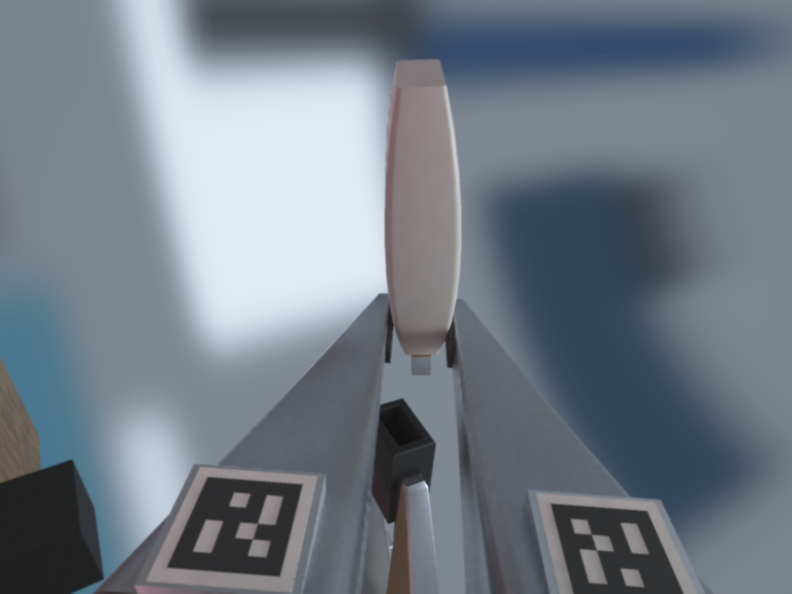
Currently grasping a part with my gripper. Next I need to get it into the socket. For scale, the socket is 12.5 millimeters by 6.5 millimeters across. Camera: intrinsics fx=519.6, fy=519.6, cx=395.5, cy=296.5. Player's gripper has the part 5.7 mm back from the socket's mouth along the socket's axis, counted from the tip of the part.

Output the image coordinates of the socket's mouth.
(398, 424)
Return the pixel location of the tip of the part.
(420, 360)
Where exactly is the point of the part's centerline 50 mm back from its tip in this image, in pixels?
(419, 192)
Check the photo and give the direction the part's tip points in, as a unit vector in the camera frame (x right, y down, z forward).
[0.03, 0.78, 0.62]
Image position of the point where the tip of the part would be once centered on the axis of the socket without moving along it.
(400, 406)
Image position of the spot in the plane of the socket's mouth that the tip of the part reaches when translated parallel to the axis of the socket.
(418, 377)
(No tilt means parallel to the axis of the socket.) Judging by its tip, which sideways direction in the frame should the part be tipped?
Left
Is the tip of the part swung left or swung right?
It's swung right.
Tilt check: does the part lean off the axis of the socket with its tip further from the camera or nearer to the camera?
Further
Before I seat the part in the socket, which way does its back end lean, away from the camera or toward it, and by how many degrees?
Toward the camera, by 9 degrees.
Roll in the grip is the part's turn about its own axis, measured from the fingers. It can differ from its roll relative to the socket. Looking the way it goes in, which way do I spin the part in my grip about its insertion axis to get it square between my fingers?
Clockwise
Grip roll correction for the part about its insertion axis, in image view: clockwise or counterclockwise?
clockwise
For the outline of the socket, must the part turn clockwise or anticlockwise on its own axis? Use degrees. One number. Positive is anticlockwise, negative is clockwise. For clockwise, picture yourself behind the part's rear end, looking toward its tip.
26
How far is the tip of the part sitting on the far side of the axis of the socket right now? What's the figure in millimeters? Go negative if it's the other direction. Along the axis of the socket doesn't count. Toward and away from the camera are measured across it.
18.8
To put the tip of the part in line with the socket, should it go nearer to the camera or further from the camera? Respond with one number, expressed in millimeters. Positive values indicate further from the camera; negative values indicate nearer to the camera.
-18.8
